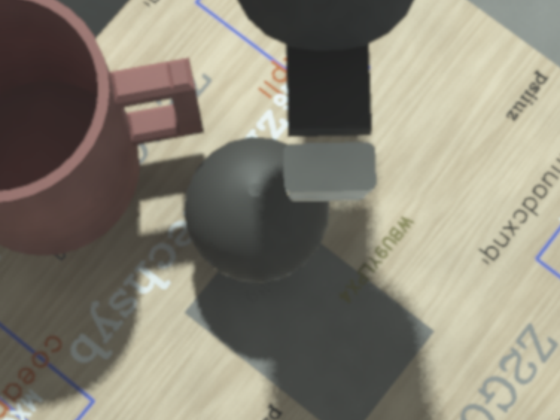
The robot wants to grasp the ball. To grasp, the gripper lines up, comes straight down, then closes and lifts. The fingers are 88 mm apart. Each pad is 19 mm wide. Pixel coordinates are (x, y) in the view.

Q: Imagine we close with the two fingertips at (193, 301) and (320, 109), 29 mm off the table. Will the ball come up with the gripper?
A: Yes
